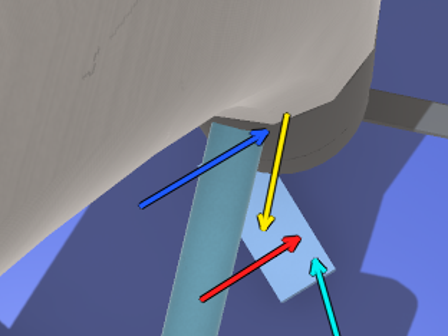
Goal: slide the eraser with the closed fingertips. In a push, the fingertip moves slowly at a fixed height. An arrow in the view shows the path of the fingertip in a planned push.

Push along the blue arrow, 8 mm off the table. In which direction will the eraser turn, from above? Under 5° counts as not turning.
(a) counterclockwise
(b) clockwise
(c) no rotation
b
